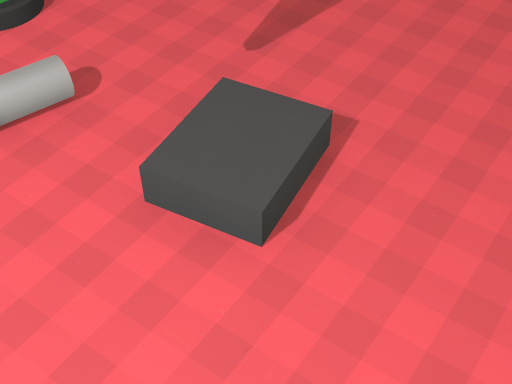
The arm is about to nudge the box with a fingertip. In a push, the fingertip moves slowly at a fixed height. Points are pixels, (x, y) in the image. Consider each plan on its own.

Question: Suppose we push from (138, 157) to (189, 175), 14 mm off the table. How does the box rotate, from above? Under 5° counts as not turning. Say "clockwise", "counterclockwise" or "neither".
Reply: counterclockwise

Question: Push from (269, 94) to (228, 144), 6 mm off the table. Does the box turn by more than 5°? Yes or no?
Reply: Yes

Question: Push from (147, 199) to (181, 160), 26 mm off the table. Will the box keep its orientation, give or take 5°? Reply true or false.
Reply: false

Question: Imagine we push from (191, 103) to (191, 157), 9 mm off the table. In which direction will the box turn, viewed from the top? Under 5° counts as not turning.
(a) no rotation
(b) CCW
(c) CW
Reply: b

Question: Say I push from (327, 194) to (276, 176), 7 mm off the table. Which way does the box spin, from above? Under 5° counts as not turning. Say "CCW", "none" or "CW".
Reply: none

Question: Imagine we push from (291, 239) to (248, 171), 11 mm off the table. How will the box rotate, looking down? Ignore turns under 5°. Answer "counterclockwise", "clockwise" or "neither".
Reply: clockwise

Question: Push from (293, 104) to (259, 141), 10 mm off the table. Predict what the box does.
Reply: It slides along with almost no turn.

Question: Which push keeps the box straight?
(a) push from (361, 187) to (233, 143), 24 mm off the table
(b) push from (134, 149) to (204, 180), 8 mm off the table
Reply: (a)

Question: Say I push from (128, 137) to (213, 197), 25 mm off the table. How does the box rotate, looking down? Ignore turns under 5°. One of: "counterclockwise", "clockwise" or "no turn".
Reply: counterclockwise
